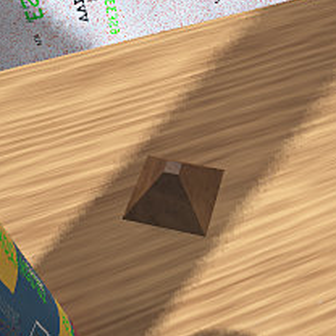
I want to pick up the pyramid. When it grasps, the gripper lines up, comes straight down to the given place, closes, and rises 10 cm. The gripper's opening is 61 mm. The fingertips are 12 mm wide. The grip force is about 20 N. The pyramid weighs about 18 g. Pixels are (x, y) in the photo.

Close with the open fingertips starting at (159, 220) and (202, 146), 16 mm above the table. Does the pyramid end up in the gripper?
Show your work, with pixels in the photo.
Way in: clear.
The fingers overlap it by 10 mm from their tips.
They meet a corner or a slope.
That's too steep for friction to hold.
Answer: No.
